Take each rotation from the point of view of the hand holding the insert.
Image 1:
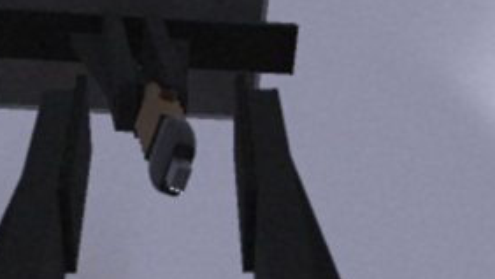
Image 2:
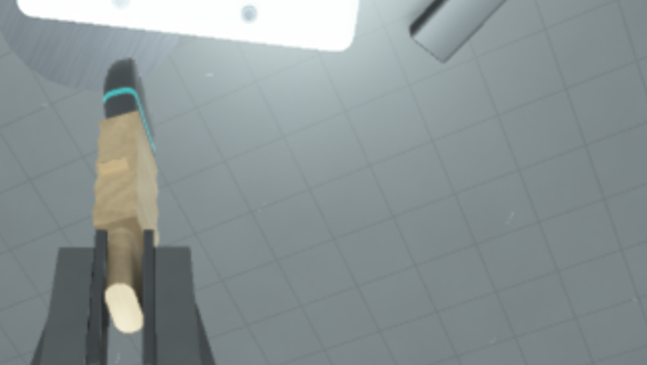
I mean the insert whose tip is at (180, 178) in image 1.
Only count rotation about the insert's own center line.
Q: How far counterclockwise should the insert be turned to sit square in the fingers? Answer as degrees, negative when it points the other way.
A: -16
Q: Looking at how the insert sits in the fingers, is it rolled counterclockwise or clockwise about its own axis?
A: counterclockwise
